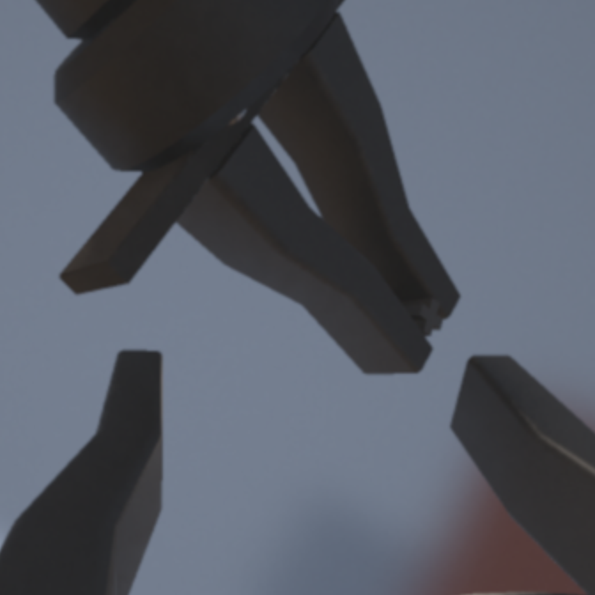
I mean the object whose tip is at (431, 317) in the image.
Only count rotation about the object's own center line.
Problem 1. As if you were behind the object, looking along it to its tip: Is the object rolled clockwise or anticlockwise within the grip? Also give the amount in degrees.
17 degrees clockwise
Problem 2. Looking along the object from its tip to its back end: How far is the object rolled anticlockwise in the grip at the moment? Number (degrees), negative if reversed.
+17
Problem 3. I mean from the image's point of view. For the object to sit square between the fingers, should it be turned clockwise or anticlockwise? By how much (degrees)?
17 degrees clockwise
